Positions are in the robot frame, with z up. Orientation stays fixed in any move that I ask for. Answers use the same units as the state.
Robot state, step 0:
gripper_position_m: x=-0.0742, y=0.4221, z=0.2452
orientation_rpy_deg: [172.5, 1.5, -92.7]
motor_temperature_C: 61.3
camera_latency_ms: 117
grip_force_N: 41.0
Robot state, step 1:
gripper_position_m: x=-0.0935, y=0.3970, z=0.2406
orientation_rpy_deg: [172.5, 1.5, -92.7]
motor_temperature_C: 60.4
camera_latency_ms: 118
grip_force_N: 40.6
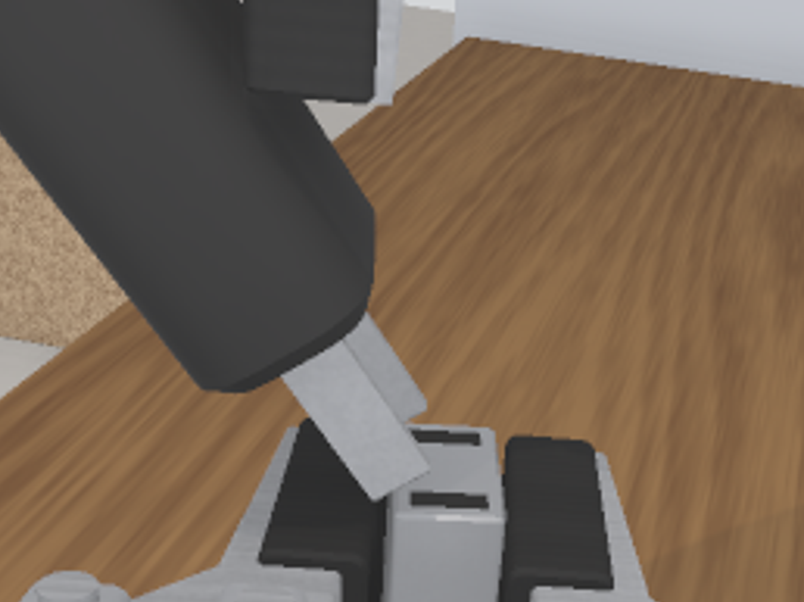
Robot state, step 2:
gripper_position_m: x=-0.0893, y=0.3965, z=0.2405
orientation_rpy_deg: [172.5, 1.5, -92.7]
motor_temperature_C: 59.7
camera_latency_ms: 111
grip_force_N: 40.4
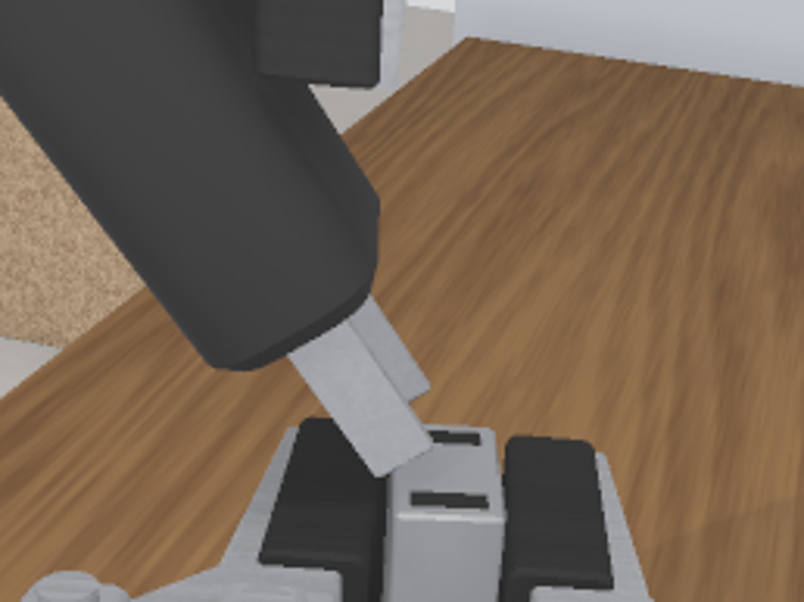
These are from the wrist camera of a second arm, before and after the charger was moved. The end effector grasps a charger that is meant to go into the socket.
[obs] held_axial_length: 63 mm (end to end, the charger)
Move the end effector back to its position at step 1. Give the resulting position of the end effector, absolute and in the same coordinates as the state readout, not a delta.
x=-0.0935, y=0.3970, z=0.2406
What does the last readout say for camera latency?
111 ms
